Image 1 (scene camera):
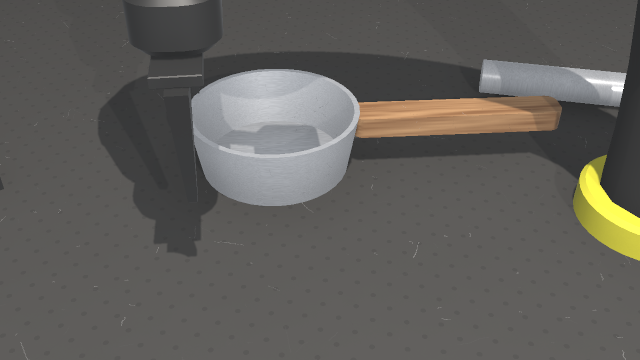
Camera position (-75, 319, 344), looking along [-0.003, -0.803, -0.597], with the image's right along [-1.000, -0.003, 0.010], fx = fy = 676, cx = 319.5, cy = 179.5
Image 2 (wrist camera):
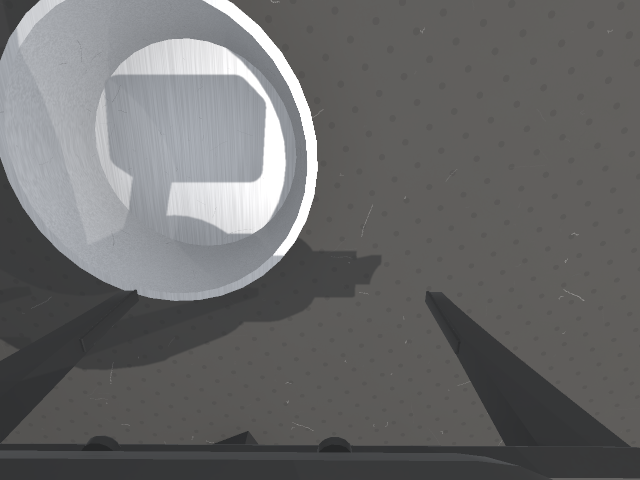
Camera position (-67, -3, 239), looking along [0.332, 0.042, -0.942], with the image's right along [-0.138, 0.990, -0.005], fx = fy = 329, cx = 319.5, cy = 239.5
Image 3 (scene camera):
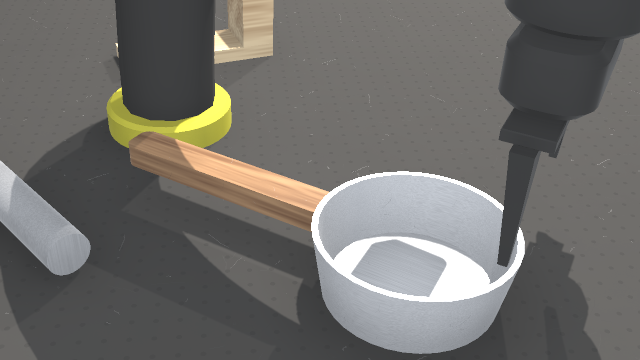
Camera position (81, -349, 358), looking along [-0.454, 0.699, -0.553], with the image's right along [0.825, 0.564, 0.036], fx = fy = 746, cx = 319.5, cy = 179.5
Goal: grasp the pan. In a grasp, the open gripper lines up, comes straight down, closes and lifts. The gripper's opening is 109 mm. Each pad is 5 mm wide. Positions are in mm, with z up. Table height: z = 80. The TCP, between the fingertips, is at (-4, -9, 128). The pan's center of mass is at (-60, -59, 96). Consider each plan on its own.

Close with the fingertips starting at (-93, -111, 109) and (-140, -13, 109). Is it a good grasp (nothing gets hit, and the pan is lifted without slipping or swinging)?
No

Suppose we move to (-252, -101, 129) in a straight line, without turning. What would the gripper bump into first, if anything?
Nothing
